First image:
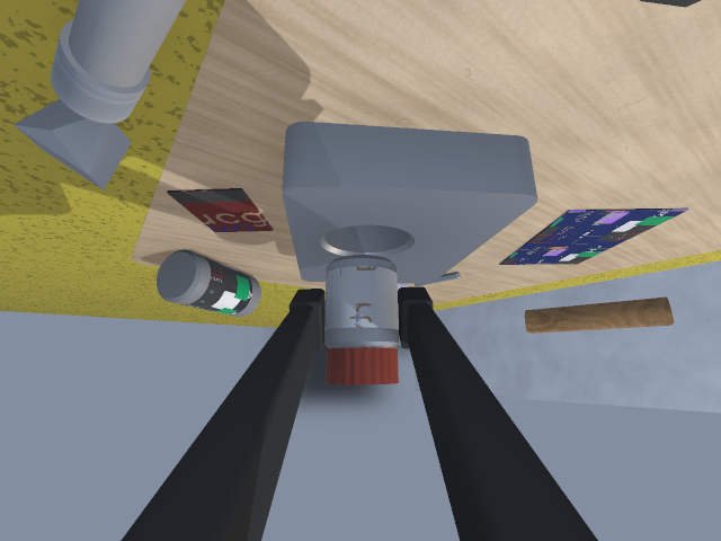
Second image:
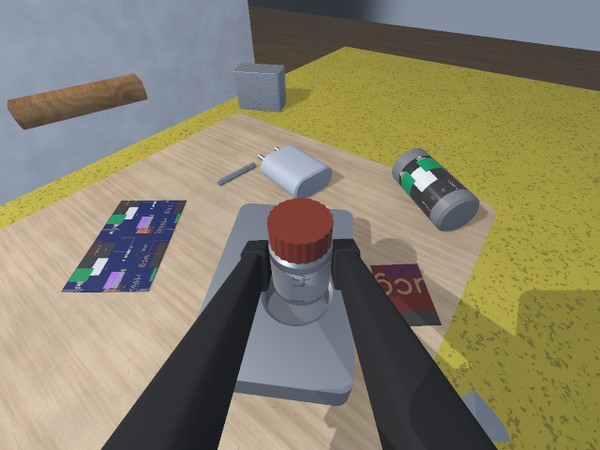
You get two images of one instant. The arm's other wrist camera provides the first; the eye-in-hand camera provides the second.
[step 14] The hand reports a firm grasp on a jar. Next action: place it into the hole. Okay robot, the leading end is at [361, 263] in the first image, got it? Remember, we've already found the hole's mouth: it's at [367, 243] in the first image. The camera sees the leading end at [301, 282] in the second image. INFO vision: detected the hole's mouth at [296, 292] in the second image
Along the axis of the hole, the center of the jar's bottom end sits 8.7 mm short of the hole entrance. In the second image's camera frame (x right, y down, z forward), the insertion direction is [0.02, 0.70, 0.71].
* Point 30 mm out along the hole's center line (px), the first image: [368, 317]
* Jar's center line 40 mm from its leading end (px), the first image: [362, 367]
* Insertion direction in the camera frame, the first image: [-0.01, -0.96, 0.27]
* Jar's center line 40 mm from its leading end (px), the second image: [300, 228]
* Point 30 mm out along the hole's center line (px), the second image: [295, 256]
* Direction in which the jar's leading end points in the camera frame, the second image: [0.01, 0.70, 0.71]
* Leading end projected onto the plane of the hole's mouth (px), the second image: [301, 292]
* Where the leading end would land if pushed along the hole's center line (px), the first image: [361, 243]
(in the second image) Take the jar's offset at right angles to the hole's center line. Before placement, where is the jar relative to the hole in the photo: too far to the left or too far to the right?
It's too far to the right.
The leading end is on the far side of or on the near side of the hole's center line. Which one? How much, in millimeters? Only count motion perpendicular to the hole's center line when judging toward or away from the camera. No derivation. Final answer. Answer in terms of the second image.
Near side, 0.1 mm
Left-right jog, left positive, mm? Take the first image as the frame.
-2.5 mm
